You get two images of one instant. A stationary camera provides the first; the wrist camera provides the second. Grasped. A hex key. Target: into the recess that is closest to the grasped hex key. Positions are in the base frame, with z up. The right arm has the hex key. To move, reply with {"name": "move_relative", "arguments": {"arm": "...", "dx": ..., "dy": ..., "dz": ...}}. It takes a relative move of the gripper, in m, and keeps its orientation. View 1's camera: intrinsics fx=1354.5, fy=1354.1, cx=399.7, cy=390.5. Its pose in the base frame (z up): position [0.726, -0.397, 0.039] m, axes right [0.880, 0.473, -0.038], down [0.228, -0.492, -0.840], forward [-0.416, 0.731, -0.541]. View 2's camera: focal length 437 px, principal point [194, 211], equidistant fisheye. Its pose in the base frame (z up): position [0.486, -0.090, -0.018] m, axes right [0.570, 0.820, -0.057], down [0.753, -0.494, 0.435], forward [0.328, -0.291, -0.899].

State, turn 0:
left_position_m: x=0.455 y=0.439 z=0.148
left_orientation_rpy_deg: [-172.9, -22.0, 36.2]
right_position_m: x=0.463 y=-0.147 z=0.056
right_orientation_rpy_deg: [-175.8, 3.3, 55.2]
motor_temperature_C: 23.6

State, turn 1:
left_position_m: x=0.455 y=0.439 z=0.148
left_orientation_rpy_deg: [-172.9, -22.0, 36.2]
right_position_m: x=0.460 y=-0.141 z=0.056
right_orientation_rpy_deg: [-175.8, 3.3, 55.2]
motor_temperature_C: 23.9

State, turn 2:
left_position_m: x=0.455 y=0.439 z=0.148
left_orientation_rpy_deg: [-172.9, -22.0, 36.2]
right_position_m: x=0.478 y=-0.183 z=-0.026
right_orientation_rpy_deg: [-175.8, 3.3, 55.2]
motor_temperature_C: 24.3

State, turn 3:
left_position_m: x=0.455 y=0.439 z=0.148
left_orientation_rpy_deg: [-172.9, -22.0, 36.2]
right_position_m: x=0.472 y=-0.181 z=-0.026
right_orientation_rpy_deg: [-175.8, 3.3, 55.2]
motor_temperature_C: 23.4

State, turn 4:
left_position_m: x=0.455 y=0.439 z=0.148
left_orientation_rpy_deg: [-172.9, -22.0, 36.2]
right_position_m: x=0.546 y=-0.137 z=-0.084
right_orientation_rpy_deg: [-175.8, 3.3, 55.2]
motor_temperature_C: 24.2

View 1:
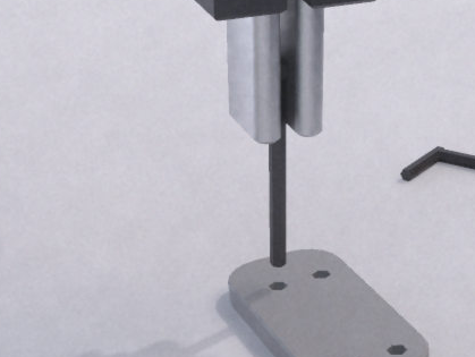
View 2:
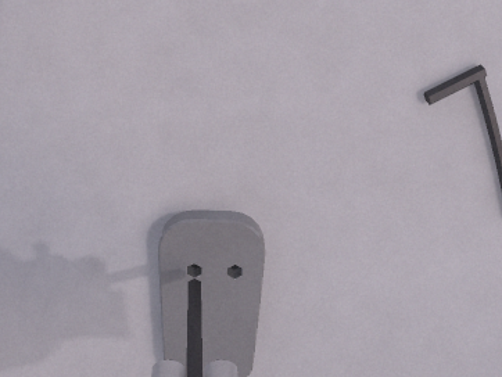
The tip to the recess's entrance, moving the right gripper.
{"name": "move_relative", "arguments": {"arm": "right", "dx": -0.001, "dy": 0.000, "dz": -0.006}}
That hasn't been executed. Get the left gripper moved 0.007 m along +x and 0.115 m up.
{"name": "move_relative", "arguments": {"arm": "left", "dx": 0.007, "dy": 0.000, "dz": 0.115}}
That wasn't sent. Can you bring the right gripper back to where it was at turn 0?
{"name": "move_relative", "arguments": {"arm": "right", "dx": -0.083, "dy": -0.010, "dz": 0.140}}
